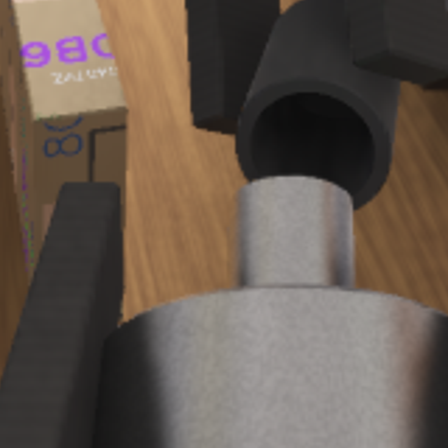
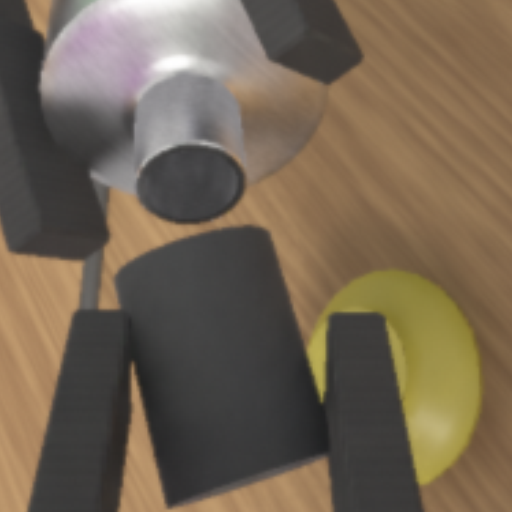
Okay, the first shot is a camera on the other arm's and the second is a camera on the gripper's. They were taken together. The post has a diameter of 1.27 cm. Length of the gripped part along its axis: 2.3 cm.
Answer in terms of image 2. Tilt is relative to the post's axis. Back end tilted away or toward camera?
away

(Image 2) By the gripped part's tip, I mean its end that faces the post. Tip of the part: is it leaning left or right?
Left.

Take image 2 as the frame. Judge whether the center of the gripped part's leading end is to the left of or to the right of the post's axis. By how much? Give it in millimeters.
0.3 mm left

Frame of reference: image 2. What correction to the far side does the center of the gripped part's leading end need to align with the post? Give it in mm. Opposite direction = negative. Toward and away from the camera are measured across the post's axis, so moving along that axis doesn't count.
-3.3
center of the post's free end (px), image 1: [291, 202]
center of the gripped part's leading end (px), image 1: [312, 149]
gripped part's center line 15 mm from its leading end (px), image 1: [328, 83]
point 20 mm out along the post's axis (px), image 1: [291, 37]
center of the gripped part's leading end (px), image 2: [192, 254]
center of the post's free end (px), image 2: [191, 185]
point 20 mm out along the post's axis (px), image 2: [198, 332]
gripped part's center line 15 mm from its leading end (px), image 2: [231, 399]
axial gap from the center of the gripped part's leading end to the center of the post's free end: 7.1 mm
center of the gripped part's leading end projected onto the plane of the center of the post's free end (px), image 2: [189, 206]
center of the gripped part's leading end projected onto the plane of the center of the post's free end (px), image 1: [313, 212]

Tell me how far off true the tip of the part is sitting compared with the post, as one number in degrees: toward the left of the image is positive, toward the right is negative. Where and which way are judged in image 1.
8°

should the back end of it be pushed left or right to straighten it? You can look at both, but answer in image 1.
left
